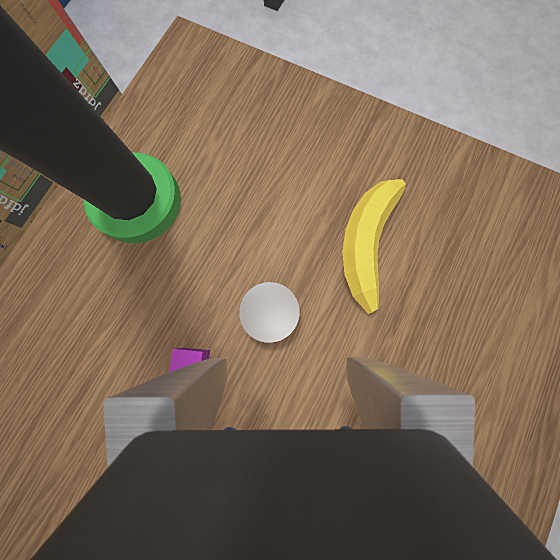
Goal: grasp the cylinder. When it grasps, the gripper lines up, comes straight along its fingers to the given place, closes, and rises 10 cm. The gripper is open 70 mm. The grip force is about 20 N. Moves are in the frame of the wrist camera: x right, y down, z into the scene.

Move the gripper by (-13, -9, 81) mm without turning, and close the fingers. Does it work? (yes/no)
no

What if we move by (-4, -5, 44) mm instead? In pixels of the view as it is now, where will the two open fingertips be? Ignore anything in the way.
(233, 344) and (327, 342)

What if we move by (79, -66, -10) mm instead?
(365, 254) and (494, 252)
